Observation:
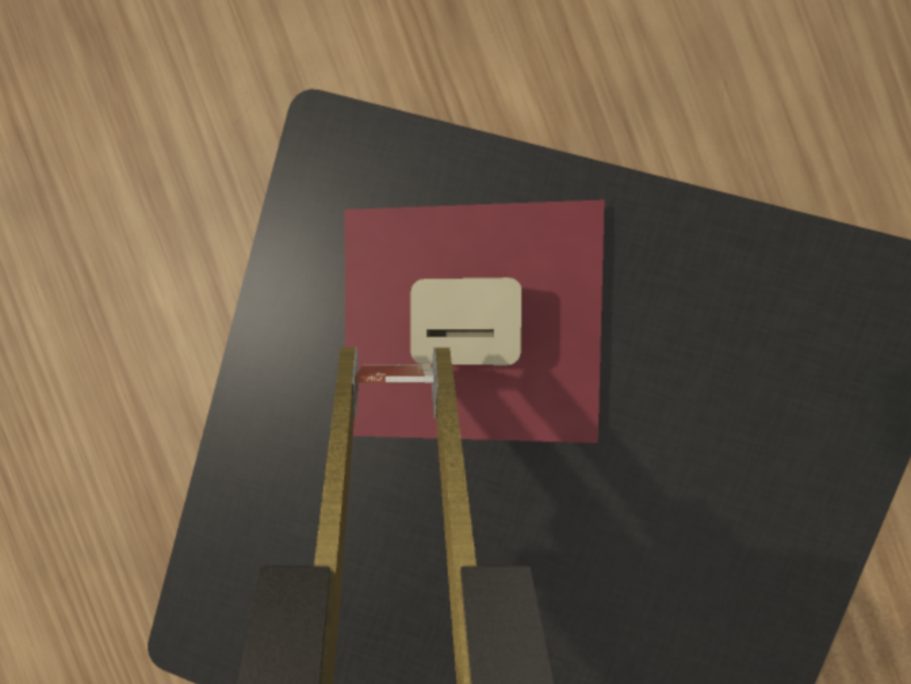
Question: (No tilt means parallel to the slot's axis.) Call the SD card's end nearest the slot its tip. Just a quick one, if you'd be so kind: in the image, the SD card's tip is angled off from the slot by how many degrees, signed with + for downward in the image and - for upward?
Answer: -4°
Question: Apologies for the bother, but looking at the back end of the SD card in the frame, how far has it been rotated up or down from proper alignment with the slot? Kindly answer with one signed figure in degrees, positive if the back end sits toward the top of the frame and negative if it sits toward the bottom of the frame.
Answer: -4°
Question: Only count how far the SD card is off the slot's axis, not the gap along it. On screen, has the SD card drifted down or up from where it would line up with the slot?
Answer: Down
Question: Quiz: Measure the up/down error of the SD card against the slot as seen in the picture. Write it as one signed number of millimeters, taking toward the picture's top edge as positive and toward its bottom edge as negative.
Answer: -12.2 mm
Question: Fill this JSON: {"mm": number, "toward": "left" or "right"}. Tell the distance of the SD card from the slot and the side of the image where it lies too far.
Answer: {"mm": 21.8, "toward": "left"}
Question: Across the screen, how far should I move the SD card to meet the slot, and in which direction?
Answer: 21.8 mm to the right
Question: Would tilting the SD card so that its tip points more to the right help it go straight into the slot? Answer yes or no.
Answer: yes
